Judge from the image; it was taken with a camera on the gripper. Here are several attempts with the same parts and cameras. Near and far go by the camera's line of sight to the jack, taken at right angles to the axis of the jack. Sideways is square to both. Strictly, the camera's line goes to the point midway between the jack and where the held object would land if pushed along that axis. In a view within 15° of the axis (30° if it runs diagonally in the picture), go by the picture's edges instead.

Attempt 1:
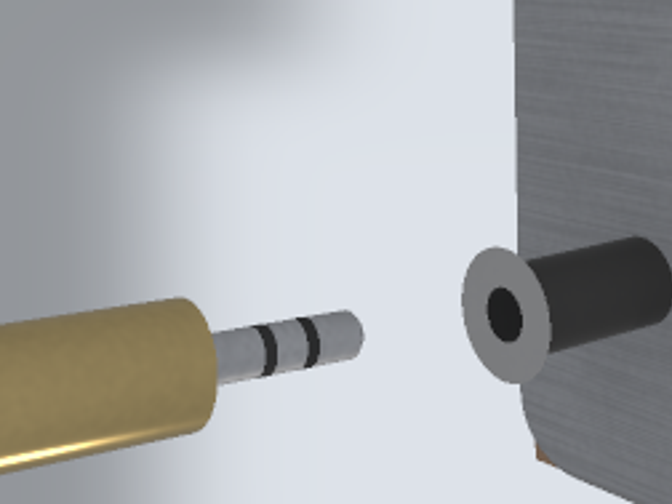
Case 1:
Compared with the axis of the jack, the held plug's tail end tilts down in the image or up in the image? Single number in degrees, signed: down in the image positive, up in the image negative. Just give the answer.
-2.5
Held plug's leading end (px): (353, 333)

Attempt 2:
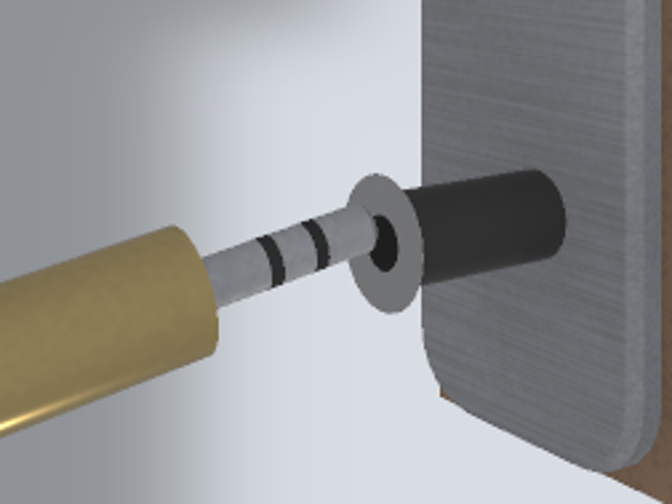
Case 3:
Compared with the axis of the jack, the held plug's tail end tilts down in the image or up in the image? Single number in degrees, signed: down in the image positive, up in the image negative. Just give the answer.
8.6
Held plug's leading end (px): (368, 225)

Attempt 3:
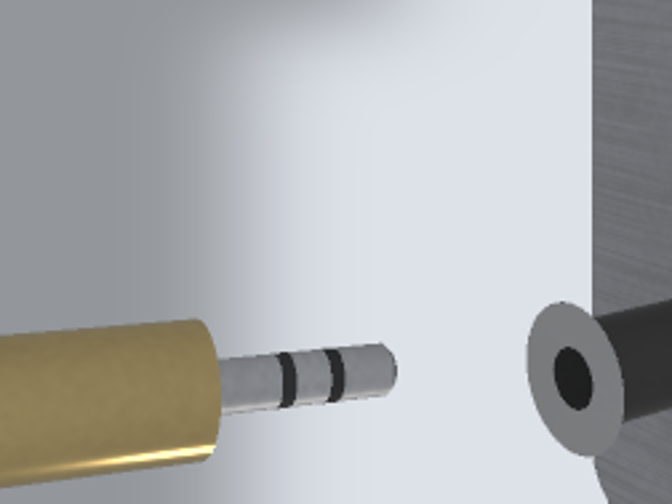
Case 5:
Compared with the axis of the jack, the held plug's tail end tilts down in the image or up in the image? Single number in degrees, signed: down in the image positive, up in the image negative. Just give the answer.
-6.1
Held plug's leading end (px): (389, 368)

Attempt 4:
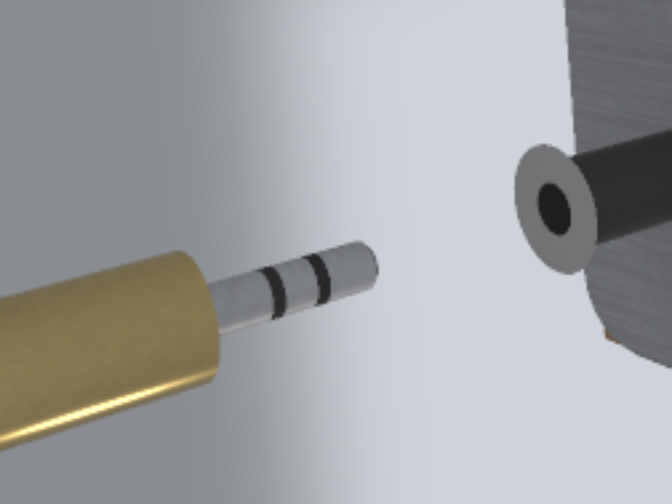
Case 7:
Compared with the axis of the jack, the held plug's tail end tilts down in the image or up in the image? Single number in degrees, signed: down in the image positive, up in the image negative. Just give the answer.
0.2
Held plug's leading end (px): (369, 263)
